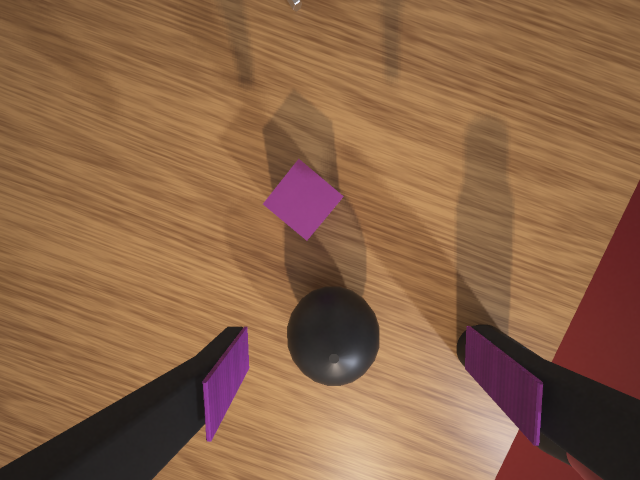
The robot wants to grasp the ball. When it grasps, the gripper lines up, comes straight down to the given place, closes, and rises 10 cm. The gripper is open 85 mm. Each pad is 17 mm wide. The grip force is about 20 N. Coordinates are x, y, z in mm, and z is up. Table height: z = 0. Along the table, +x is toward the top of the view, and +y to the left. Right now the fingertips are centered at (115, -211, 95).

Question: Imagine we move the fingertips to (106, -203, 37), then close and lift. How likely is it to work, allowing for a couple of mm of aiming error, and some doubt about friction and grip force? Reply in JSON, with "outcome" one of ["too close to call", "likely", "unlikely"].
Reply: {"outcome": "likely"}
